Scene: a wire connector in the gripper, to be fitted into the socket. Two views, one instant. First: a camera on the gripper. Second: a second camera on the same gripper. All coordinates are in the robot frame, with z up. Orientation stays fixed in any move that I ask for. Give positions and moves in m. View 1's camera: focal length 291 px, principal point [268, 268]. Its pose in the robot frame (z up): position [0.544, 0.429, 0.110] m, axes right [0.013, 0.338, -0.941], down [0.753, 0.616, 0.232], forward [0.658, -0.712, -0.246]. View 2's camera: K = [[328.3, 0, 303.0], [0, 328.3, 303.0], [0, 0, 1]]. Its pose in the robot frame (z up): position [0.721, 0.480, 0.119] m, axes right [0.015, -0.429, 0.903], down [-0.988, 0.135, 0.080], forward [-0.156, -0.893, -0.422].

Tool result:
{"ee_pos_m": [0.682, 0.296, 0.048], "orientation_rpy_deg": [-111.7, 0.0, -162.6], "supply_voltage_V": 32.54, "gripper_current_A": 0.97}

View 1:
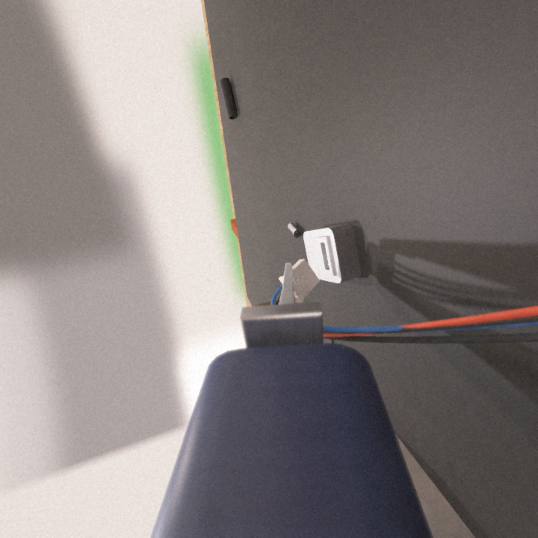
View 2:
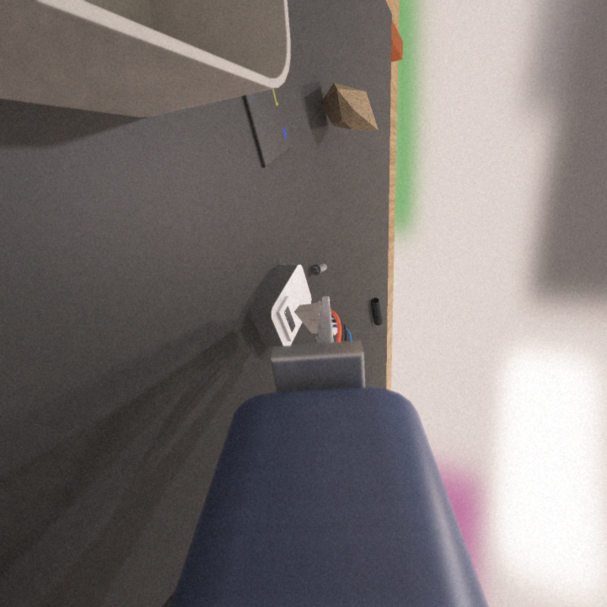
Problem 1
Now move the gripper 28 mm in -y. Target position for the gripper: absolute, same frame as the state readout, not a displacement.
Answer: [0.682, 0.268, 0.048]
